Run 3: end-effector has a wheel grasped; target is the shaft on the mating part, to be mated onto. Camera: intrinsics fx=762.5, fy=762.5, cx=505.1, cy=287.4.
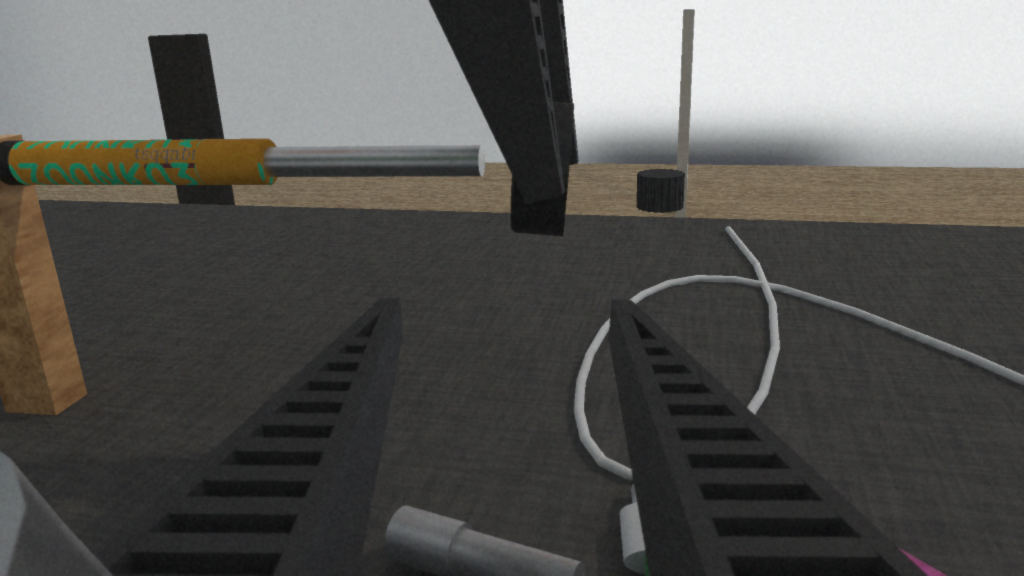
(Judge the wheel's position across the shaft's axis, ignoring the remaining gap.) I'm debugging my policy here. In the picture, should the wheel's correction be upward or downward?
Upward

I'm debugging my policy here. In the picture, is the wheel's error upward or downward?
Downward

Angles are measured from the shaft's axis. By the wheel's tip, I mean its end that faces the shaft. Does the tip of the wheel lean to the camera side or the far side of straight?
It leans to the camera side, by 6°.

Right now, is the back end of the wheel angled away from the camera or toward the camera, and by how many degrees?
Away from the camera, 6 degrees

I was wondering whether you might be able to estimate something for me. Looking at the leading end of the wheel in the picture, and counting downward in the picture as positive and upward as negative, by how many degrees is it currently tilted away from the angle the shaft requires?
-4°

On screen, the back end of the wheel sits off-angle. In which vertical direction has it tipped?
Down

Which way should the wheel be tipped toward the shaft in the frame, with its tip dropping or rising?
dropping

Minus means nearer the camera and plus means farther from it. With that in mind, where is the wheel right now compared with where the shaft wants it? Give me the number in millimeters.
-4 mm
